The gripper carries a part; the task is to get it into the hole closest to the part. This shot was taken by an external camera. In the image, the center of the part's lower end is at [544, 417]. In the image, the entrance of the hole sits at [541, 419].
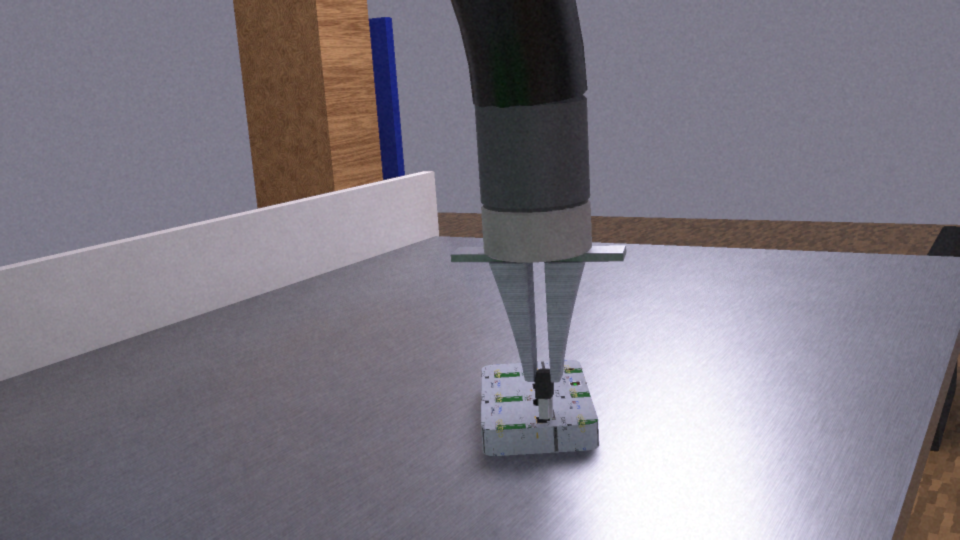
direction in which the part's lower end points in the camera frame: [0.03, 1.00, 0.09]
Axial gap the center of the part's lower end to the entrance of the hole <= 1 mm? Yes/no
yes
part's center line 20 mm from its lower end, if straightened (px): [543, 390]
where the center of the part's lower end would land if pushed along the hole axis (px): [545, 418]
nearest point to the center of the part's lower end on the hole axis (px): [541, 418]
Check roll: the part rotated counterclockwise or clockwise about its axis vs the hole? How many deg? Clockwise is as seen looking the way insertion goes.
Hard to tell from this view: somewhere between 35 degrees clockwise and 6 degrees clockwise. A closer look or another angle would help.
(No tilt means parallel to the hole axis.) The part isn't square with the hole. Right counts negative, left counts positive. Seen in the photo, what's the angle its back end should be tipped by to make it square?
2°
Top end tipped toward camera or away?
away
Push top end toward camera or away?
toward
